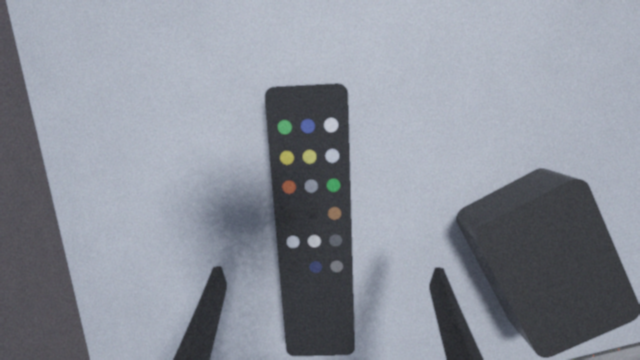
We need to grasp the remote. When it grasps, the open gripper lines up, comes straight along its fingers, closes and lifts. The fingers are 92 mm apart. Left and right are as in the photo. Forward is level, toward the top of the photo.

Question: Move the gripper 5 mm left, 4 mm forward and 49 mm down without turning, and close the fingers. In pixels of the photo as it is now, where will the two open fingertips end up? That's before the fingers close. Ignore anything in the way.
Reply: (240, 225) and (396, 225)

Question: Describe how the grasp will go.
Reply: It's held firmly, and lifts cleanly.
